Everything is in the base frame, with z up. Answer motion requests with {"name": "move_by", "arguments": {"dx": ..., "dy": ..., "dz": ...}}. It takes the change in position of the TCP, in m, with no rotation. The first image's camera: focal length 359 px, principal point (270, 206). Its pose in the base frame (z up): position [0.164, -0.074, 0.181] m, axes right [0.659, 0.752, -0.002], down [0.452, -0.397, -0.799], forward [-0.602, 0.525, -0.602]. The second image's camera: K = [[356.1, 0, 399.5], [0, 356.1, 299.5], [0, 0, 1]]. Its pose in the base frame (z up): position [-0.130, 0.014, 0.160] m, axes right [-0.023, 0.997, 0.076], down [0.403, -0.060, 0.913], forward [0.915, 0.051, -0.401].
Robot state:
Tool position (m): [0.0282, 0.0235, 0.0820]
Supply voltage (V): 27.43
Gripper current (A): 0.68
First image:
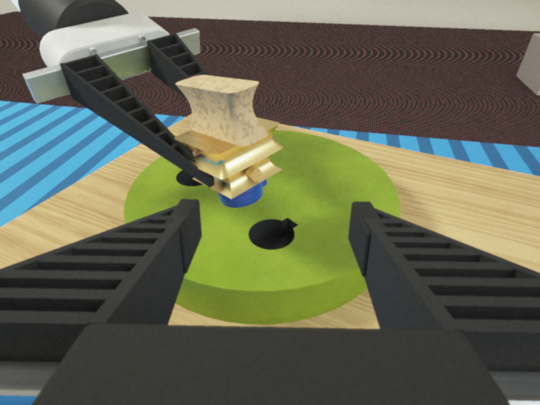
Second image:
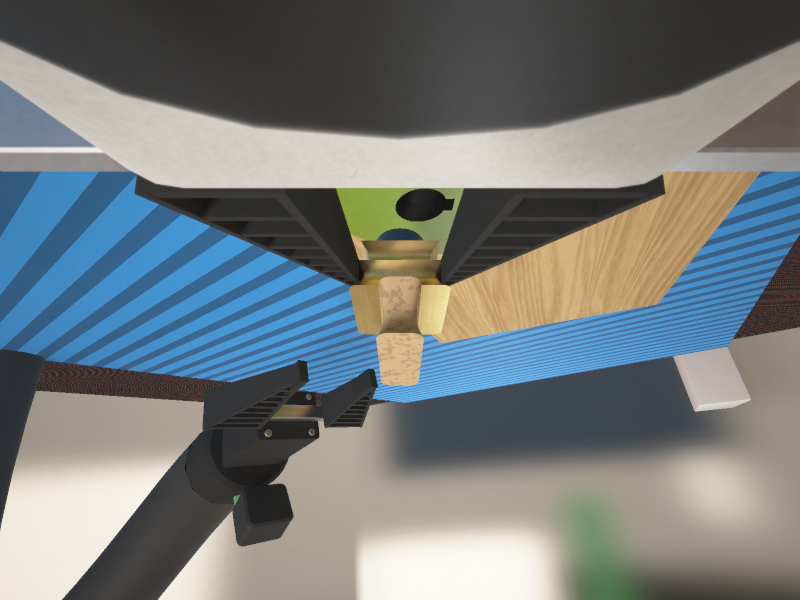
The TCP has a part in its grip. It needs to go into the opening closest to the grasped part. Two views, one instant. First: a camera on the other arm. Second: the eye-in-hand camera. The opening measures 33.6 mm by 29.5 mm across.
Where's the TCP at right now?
[0.0282, 0.0235, 0.0820]
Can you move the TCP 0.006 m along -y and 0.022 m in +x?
{"name": "move_by", "arguments": {"dx": 0.0220, "dy": -0.0060, "dz": 0.0000}}
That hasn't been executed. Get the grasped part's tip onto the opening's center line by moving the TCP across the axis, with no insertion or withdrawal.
{"name": "move_by", "arguments": {"dx": 0.0093, "dy": 0.0147, "dz": 0.0000}}
